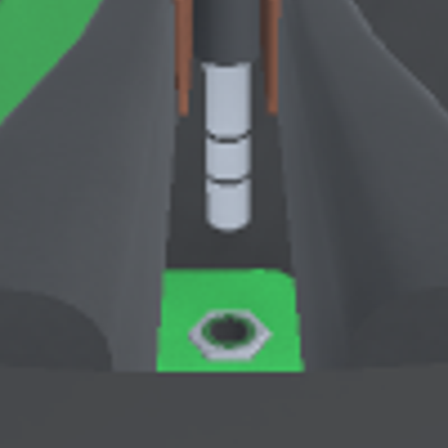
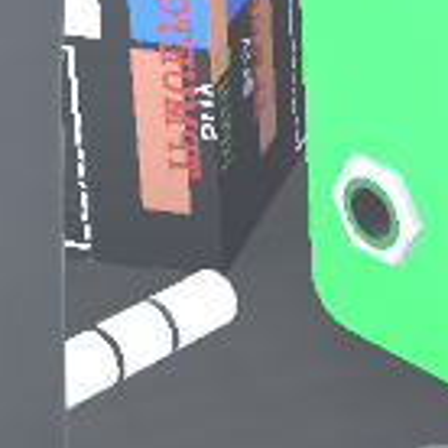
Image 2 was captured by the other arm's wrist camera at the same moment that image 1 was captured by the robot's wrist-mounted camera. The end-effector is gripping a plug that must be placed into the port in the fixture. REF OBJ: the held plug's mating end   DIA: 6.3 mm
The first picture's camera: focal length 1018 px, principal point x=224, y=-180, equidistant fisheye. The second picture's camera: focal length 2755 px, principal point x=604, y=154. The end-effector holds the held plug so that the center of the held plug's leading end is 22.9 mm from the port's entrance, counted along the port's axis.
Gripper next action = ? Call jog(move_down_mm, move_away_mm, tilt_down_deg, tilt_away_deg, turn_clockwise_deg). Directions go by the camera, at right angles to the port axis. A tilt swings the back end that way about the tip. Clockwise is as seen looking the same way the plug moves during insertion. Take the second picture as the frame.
jog(0.0, 0.0, 0, 0, 0)
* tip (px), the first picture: x=228, y=222
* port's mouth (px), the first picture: x=229, y=331
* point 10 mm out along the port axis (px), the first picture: x=228, y=285
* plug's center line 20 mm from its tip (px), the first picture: x=227, y=112
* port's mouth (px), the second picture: x=371, y=213
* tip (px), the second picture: x=222, y=292
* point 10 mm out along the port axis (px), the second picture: x=307, y=246
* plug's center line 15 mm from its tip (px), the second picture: x=116, y=348
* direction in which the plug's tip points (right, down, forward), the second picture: [0.66, -0.36, 0.66]
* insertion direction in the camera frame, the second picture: [0.66, -0.37, 0.66]
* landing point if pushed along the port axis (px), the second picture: x=371, y=213
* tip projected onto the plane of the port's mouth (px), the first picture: x=229, y=331
